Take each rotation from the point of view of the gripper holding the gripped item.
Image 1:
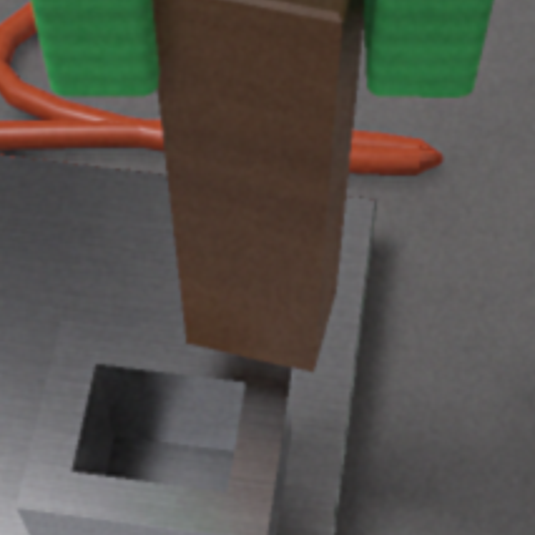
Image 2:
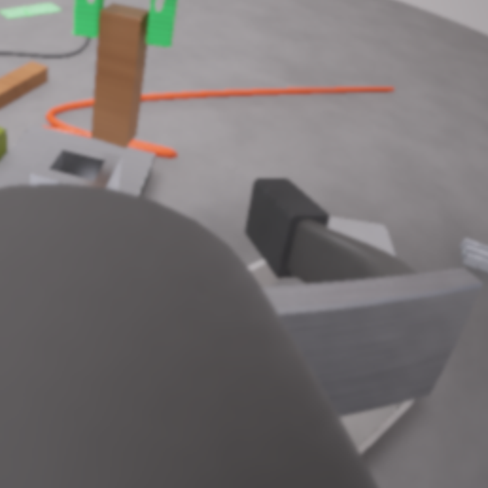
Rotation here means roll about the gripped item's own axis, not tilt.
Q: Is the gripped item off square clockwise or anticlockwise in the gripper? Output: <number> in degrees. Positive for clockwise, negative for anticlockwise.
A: 15
